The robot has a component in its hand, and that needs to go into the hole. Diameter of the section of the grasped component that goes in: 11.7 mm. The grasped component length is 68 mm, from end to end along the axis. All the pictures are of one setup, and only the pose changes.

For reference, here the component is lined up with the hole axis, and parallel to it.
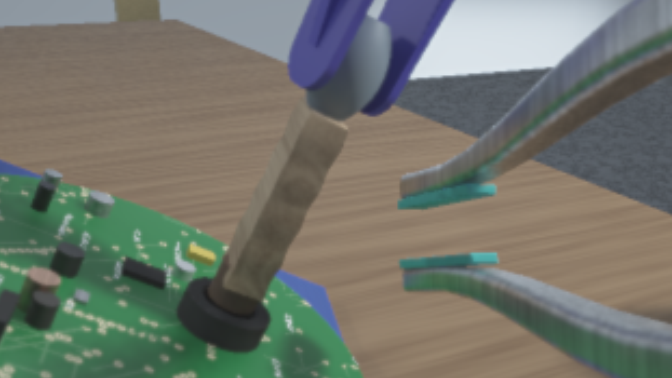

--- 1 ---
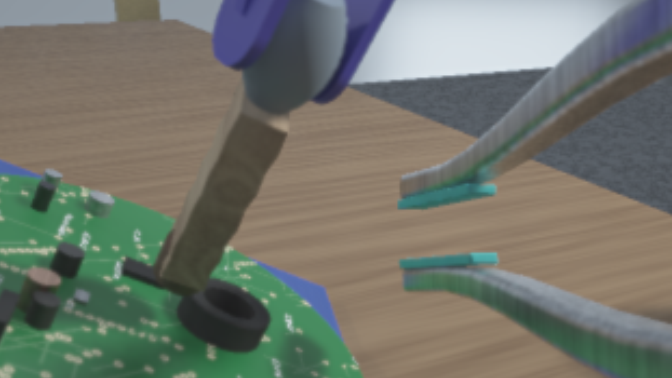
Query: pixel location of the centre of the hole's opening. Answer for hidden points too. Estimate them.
(230, 301)
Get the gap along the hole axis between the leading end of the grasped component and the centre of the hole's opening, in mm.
4.2

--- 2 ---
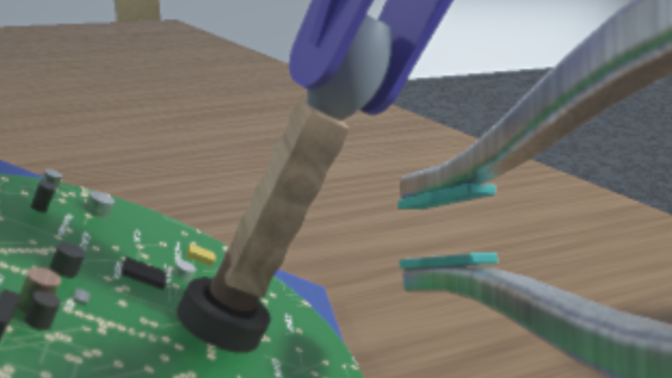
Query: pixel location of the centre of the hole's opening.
(230, 301)
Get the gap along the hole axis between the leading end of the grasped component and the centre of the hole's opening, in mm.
0.2
